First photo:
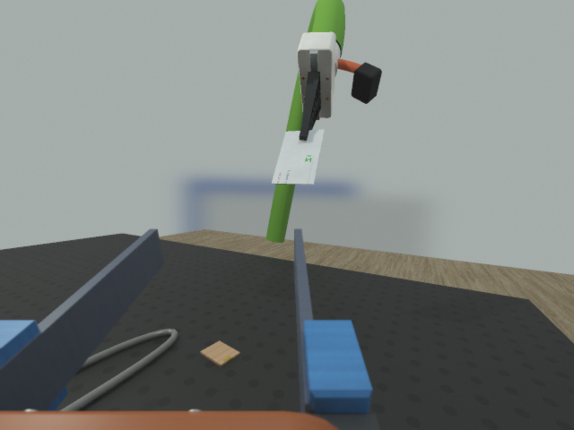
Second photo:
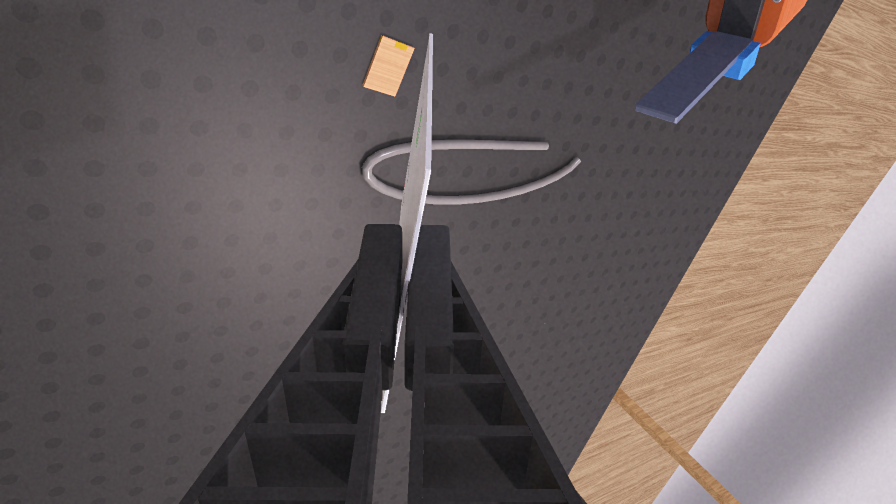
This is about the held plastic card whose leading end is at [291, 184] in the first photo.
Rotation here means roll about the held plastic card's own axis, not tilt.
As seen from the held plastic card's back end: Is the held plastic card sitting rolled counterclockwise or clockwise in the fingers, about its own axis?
Clockwise
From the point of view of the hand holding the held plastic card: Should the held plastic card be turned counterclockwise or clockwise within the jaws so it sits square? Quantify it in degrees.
Counterclockwise, 8.8 degrees
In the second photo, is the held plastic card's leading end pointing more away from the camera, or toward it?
Away
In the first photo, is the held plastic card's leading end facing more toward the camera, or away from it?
Toward
